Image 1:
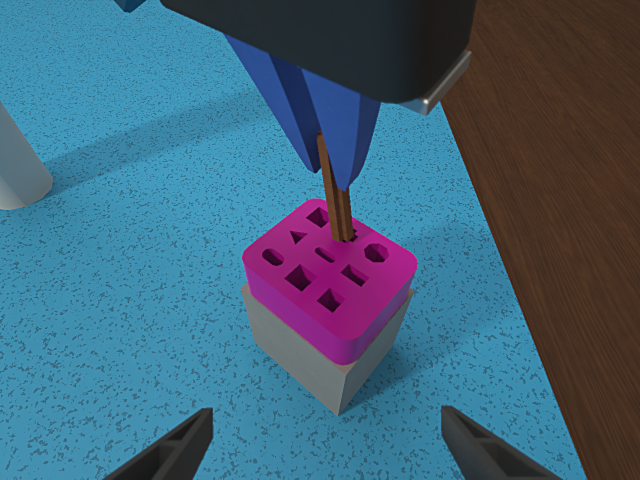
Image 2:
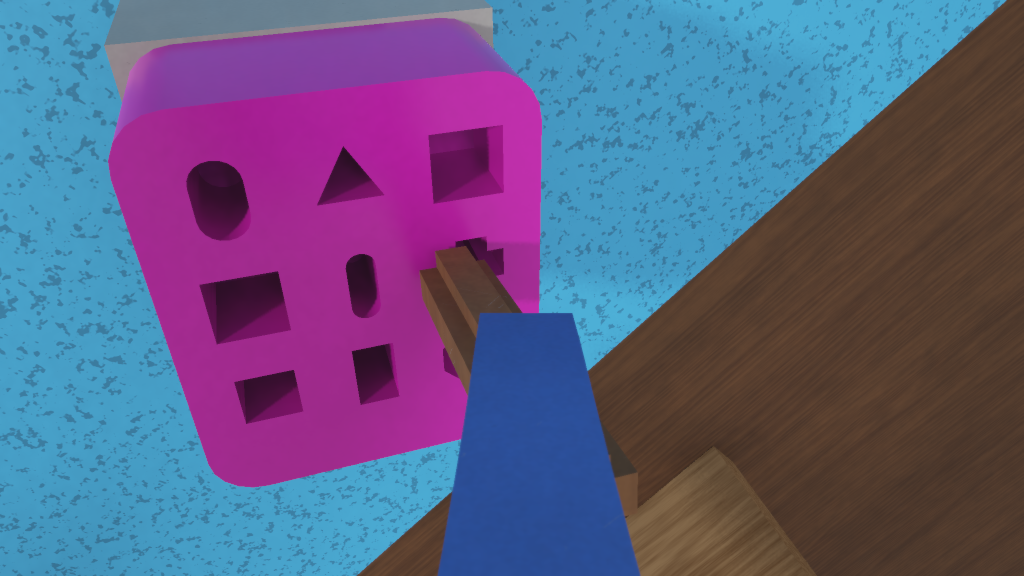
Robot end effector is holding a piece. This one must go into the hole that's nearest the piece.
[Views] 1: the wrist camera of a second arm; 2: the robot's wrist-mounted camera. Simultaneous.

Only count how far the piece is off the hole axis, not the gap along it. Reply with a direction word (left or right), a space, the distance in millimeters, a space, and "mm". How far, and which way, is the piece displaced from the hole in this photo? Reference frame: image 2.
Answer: left 4.6 mm
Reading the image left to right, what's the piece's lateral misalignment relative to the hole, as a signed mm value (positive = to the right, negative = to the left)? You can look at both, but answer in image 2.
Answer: -4.6 mm
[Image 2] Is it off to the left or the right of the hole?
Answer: left
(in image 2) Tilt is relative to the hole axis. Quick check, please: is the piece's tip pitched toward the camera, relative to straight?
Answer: No
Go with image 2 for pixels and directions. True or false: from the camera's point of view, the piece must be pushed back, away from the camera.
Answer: True
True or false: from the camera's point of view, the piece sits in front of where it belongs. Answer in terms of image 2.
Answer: True
